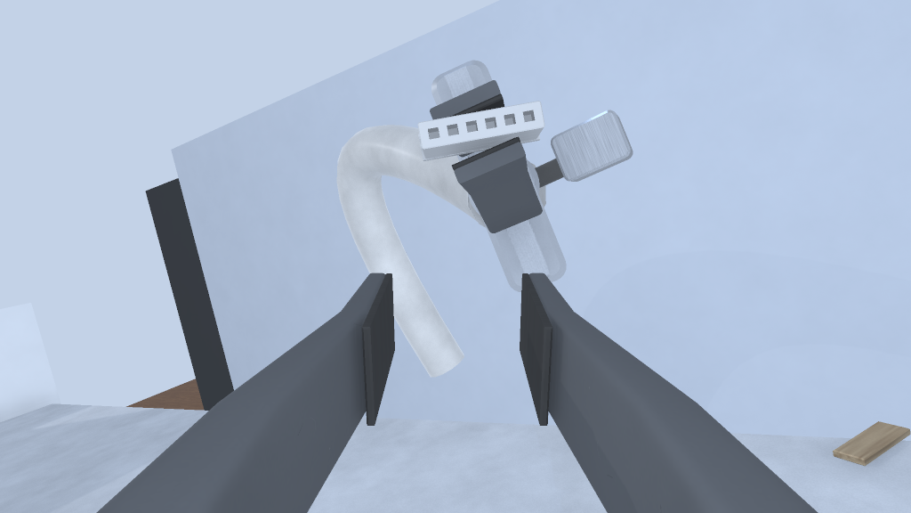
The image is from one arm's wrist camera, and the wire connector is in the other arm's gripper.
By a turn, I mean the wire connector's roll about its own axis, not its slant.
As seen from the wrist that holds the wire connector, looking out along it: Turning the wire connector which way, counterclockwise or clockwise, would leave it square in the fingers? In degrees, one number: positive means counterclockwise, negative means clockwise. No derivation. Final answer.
-12
